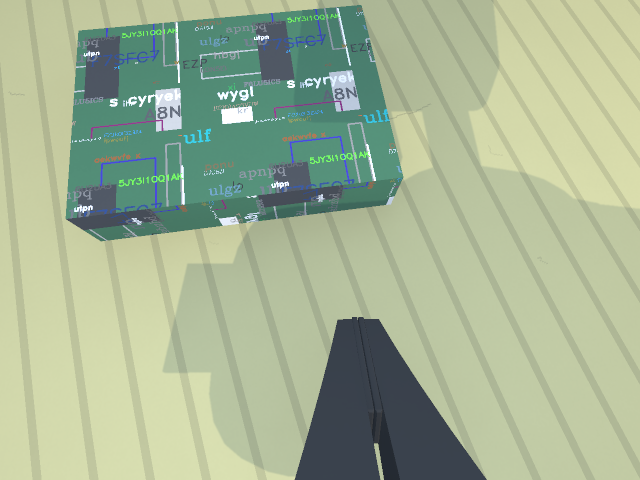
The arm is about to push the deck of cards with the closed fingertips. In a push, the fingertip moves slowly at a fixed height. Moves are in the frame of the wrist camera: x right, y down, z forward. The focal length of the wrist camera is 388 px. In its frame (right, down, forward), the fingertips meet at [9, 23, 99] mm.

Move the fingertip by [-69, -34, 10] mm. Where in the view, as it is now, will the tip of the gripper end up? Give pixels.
[106, 199]

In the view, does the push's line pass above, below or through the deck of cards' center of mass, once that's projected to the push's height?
Below it

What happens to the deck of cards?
It slides, and turns clockwise by about 10° (seen from above).
